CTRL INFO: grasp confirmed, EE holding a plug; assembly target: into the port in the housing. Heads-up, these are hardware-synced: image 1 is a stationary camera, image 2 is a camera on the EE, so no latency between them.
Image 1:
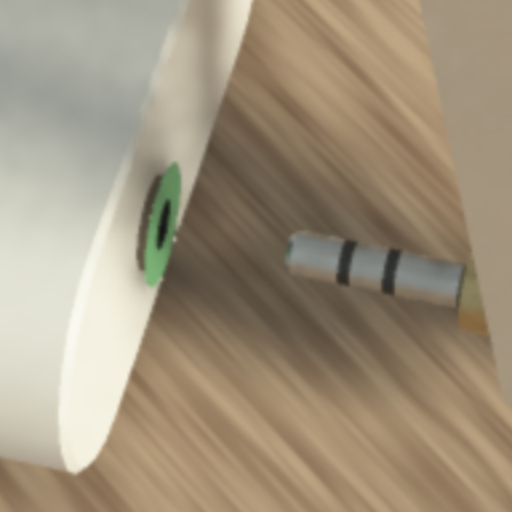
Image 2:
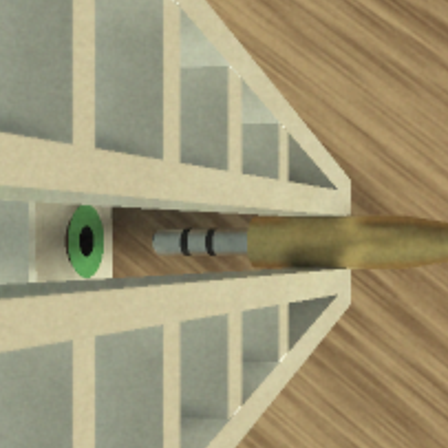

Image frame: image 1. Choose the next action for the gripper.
It's lined up and straight, so push it straight in.
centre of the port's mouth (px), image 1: (163, 224)
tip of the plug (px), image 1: (288, 251)
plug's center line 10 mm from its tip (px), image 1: (416, 276)
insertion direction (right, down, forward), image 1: [-0.96, -0.17, 0.22]
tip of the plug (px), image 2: (155, 242)
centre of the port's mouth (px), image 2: (86, 241)
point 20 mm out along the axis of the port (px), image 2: (226, 240)
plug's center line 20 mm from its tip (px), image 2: (300, 242)
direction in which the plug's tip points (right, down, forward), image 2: [-0.97, 0.00, 0.25]
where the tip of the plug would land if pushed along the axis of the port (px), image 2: (86, 242)
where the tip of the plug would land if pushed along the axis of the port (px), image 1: (162, 226)
